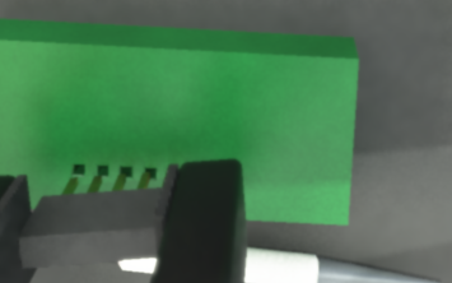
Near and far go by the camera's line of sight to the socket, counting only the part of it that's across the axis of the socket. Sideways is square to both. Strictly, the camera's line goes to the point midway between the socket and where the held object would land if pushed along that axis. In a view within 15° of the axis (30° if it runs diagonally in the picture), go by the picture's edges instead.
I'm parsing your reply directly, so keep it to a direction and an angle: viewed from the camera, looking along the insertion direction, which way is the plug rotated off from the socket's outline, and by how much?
counterclockwise 6.4°
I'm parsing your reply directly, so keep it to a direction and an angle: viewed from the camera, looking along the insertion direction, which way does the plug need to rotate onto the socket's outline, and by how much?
clockwise 6.4°
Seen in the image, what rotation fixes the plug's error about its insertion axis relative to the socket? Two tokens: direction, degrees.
clockwise 6.4
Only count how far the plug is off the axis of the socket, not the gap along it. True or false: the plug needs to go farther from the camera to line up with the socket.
False
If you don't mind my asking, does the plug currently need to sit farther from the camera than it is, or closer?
closer
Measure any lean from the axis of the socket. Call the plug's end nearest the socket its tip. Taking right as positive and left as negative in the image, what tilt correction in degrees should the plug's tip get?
2.9°
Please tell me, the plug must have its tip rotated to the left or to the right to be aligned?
To the right.
